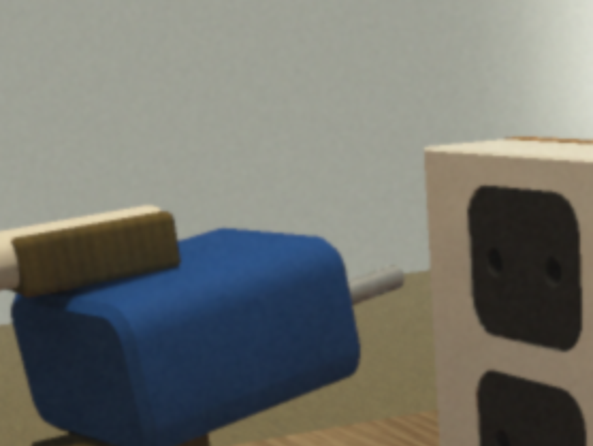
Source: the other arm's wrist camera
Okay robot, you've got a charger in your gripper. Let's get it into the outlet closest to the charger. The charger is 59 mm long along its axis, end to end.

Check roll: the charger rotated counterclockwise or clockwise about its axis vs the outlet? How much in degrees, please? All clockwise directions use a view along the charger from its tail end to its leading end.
0.0°

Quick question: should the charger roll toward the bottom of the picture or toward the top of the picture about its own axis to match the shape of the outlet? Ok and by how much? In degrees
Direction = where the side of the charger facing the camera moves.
0.0°

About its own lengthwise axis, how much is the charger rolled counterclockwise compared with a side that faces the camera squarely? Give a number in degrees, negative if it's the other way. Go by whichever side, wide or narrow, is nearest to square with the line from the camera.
-15.5

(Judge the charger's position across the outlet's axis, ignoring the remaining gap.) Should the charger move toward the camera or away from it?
toward

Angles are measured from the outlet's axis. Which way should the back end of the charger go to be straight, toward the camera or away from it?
Away from the camera, by 6.7°.

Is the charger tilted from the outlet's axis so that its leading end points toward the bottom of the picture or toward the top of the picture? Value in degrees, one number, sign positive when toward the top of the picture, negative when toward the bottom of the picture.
9.3

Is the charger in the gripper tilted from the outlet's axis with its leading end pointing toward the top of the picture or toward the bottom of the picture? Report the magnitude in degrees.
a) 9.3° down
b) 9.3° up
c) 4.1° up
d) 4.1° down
b

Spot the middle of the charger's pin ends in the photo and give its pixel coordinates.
(364, 271)

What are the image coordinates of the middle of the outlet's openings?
(522, 267)

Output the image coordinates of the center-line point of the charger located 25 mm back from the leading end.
(250, 311)

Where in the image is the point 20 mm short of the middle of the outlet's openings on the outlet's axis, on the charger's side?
(432, 280)

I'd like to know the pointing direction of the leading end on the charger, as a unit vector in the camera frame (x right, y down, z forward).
[0.73, -0.33, 0.60]

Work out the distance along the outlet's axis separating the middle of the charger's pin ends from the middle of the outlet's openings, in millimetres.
32.0

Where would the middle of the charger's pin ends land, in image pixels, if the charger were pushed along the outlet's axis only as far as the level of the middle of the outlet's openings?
(511, 251)

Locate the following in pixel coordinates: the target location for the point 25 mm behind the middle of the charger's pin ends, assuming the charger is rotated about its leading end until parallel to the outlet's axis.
(237, 289)
